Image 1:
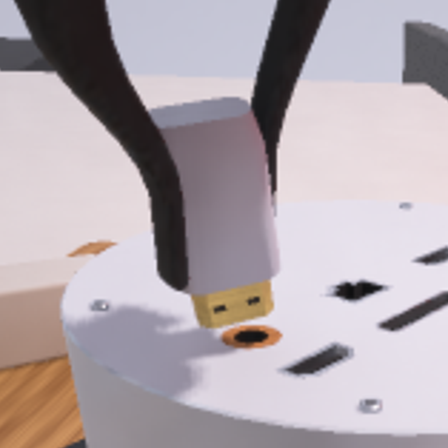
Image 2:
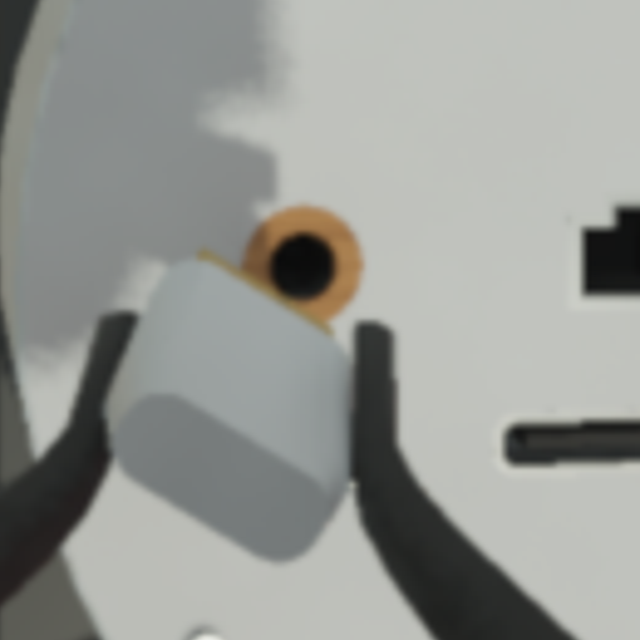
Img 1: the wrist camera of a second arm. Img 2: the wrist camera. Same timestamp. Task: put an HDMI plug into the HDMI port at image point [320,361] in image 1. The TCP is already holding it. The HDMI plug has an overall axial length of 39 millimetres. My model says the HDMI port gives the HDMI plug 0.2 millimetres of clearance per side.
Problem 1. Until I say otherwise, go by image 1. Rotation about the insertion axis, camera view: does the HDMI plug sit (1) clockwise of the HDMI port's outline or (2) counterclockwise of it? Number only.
1
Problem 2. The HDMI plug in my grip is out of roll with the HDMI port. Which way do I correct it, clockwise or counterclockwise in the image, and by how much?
Counterclockwise, by 30.8°.
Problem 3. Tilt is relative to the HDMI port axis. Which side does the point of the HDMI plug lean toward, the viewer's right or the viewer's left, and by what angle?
The viewer's right, 4.0°
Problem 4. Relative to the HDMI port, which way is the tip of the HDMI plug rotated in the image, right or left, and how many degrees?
Right, 4.0 degrees
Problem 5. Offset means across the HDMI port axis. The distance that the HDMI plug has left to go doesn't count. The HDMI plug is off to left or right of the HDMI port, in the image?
Left
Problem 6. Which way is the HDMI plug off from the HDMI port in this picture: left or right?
left
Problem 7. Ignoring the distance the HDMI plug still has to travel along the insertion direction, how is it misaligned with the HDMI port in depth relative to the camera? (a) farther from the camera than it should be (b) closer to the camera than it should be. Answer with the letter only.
a
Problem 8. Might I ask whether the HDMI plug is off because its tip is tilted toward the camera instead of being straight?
No
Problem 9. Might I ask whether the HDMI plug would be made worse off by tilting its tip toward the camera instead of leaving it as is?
No
